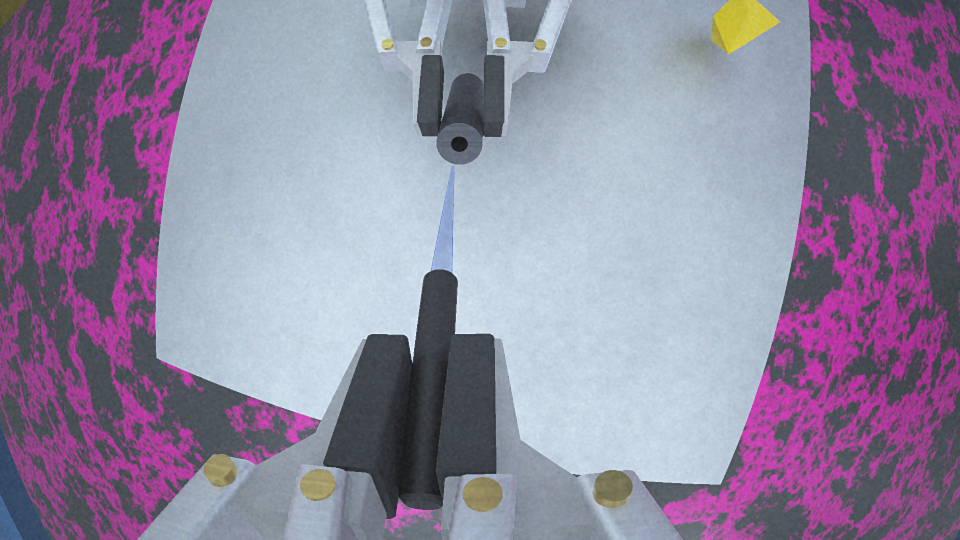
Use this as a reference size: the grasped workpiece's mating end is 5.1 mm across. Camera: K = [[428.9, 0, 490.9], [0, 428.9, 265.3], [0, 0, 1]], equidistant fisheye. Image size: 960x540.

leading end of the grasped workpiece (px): (453, 167)
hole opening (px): (459, 144)
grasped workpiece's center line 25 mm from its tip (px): (447, 216)
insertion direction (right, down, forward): [-0.01, -0.64, 0.77]
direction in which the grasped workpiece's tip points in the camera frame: [-0.01, -0.69, 0.73]
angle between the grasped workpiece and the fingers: 15 deg
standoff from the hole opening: 20.9 mm
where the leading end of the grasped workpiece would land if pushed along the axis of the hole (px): (457, 140)

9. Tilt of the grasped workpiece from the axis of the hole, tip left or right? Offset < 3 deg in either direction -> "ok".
ok

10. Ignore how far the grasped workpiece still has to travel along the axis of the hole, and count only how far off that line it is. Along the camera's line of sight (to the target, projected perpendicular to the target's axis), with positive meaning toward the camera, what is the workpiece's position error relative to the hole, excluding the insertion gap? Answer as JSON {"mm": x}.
{"mm": 1.3}

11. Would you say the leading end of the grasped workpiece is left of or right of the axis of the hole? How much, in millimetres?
left, 0.9 mm

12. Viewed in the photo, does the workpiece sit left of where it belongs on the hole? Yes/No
Yes

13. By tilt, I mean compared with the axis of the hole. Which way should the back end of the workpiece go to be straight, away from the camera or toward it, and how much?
Toward the camera, 3 degrees.
